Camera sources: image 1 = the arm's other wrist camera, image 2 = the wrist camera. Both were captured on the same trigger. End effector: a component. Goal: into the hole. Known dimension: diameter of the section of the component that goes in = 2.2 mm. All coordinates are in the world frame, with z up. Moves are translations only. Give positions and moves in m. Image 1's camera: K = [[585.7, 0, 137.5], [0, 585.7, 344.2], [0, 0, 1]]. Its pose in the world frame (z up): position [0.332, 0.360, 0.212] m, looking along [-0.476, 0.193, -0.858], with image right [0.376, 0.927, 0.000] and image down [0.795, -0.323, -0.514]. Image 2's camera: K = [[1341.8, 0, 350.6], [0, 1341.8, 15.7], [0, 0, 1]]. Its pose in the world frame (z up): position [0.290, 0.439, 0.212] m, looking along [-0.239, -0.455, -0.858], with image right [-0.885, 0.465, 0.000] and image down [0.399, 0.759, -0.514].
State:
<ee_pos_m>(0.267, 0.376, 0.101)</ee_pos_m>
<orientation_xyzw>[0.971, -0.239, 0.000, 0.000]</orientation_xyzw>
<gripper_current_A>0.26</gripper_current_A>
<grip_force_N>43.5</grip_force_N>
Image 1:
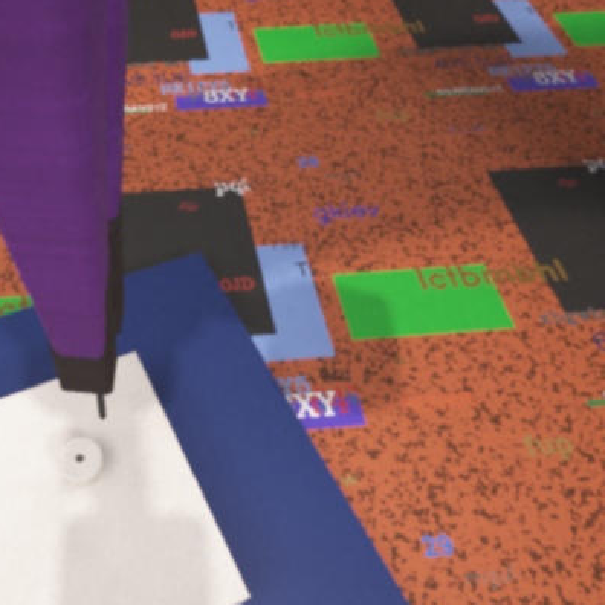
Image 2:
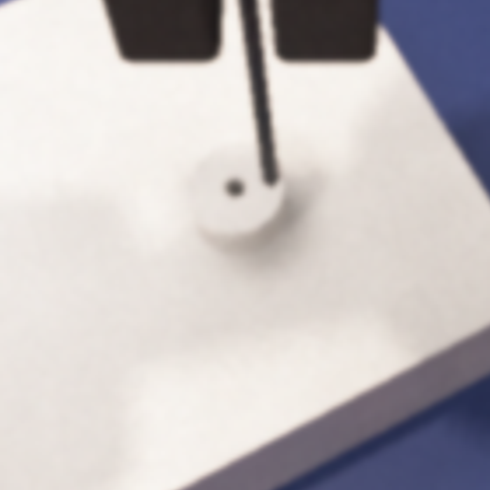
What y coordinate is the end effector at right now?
0.376
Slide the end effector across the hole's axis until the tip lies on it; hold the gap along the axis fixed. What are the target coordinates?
(0.269, 0.367, 0.101)
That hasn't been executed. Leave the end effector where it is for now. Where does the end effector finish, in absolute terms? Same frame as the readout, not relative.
(0.267, 0.376, 0.101)
